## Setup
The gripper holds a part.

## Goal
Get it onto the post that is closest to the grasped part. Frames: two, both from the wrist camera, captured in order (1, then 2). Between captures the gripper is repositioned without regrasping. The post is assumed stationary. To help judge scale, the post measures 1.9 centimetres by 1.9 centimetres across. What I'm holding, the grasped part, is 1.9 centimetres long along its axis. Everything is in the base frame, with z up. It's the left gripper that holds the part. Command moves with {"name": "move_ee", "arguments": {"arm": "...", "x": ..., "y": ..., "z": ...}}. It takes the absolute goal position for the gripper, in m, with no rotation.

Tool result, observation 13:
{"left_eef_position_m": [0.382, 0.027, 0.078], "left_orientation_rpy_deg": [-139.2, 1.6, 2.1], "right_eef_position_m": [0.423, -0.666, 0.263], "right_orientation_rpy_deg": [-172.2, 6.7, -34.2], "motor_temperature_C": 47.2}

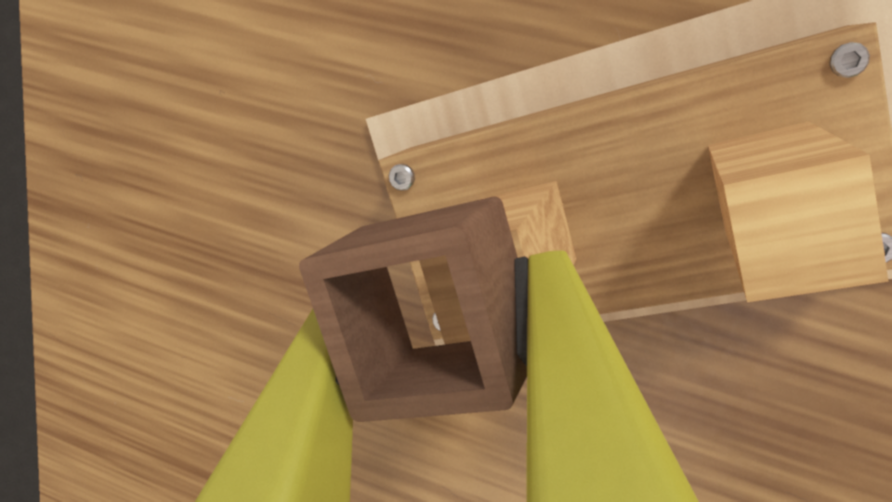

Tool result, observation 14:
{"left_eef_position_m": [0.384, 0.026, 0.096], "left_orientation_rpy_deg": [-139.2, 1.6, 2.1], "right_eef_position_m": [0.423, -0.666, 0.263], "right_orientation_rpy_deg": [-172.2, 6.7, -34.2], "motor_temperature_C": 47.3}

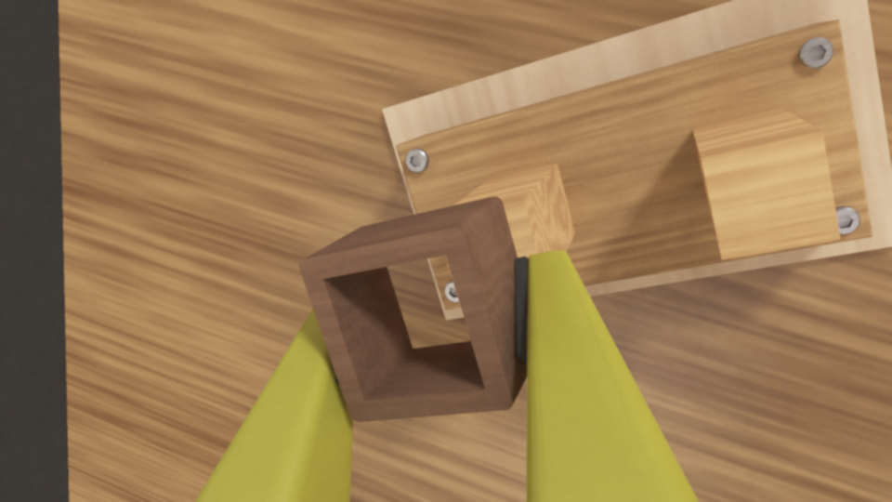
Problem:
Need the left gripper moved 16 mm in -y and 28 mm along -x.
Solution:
{"name": "move_ee", "arguments": {"arm": "left", "x": 0.356, "y": 0.010, "z": 0.096}}
